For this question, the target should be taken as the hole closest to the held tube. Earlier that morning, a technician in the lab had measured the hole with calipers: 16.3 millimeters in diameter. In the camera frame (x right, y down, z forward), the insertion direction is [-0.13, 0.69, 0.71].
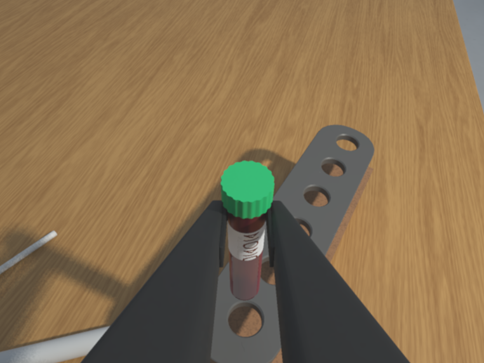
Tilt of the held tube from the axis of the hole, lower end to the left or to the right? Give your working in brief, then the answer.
Lower end at [244, 287]
50 mm back along its center line: [246, 223]
If it were straight, that would be at [256, 219]
The difference has a component of 9.1 px to the left
At about 2.91 px/mm, that's 9.1 / 2.91 = 3.1 mm
Its top leans asin(3.1 / 50) = 4° that way, so its lower end points to the right
Final answer: right

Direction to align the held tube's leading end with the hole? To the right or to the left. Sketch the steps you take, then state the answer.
Lower end at [244, 287], hole at [245, 318]
Gap along the axis ≈ 22.3 mm
Pushed straight in, it lands at [240, 309]
Its miss has a component of 6.3 px to the left
Scale that way ≈ 2.11 px/mm
Offset = 6.3 / 2.11 = 3.0 mm
Final answer: right

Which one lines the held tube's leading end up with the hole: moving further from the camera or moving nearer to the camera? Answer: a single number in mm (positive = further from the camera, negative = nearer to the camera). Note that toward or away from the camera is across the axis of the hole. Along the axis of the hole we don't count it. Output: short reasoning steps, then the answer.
Lower end at [244, 287], hole at [245, 318]
Gap along the axis ≈ 22.3 mm
Pushed straight in, it lands at [240, 309]
Its miss has a component of 8.3 px further from the camera
Scale that way ≈ 2.08 px/mm
Offset = 8.3 / 2.08 = 4.0 mm
Final answer: -4.0

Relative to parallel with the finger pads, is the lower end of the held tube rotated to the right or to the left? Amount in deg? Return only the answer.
0°

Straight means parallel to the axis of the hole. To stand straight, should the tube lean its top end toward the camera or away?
away

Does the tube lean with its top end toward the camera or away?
toward

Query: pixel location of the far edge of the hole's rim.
[248, 301]

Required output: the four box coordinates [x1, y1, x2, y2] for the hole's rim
[228, 301, 262, 335]

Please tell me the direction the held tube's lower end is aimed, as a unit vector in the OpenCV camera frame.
[-0.06, 0.67, 0.74]
